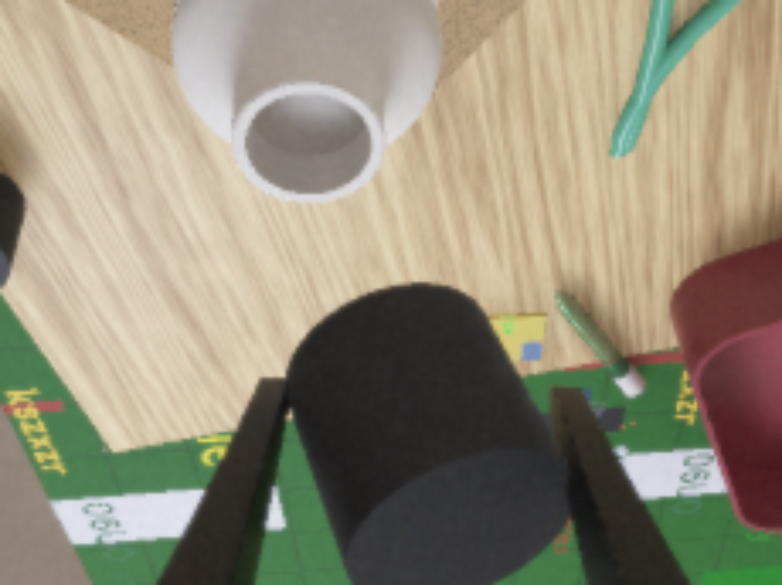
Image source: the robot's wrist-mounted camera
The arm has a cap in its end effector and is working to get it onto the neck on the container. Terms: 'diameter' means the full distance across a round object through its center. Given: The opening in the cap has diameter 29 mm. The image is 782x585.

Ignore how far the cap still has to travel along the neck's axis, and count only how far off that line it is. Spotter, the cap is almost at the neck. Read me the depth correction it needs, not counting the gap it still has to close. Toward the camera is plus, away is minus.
-2.2 mm
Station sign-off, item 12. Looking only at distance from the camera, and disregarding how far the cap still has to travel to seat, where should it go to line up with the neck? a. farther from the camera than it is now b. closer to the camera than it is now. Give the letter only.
a
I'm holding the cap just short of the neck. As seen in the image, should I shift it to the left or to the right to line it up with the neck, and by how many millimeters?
To the left, 12.0 mm
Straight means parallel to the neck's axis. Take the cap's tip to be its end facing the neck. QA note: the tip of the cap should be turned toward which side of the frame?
Right
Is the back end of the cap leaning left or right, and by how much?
Right, 15°
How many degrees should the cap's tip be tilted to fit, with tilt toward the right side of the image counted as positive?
15°
